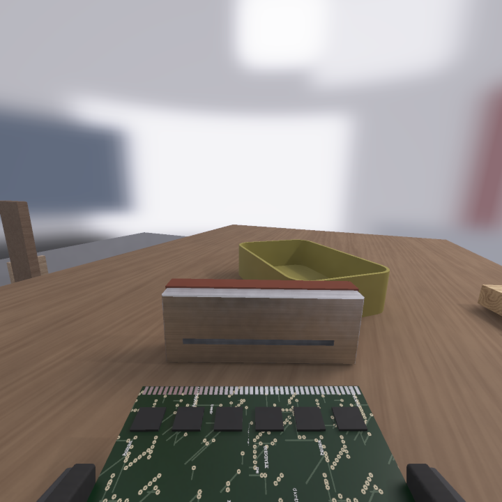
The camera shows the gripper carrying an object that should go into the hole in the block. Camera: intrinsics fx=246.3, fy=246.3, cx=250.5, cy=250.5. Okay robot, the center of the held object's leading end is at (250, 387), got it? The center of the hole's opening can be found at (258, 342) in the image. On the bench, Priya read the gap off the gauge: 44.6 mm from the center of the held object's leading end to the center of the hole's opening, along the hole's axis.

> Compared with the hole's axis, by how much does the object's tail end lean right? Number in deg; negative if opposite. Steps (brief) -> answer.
Leading end at (250, 387)
30 mm back along its center line: (250, 475)
If it were straight, that would be at (251, 467)
The difference has a component of 1.3 px left
At about 3.46 px/mm, that's 1.3 / 3.46 = 0.4 mm
Its tail end leans asin(0.4 / 30) = 1° that way, so its leading end points right
=> -1
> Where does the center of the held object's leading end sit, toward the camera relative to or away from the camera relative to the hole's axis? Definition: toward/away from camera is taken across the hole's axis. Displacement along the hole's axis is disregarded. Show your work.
Leading end at (250, 387), hole at (258, 342)
Gap along the axis ≈ 44.6 mm
Pushed straight in, it lands at (250, 328)
Its miss has a component of 14.4 px toward the camera
Scale that way ≈ 1.52 px/mm
Offset = 14.4 / 1.52 = 9.5 mm
=> toward
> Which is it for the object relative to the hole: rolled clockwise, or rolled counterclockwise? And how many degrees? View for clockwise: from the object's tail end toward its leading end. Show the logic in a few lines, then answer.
Across its leading end, its midline runs from (148, 387) to (353, 387)
Matched to the hole, that would run from (148, 385) to (352, 388)
So it's rolled about 1° counterclockwise
=> counterclockwise, 1 deg
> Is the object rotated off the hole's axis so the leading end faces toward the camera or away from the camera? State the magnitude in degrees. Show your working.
Leading end at (250, 387)
30 mm back along its center line: (250, 475)
If it were straight, that would be at (251, 467)
The difference has a component of 7.9 px away from the camera
At about 2.63 px/mm, that's 7.9 / 2.63 = 3.0 mm
Its tail end leans asin(3.0 / 30) = 6° that way, so its leading end points toward the camera
=> toward, 6 deg
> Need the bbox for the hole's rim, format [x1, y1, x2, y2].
[183, 338, 333, 345]
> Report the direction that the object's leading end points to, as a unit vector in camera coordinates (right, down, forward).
[0.00, -0.33, 0.94]
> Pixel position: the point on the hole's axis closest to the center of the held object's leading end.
(263, 405)
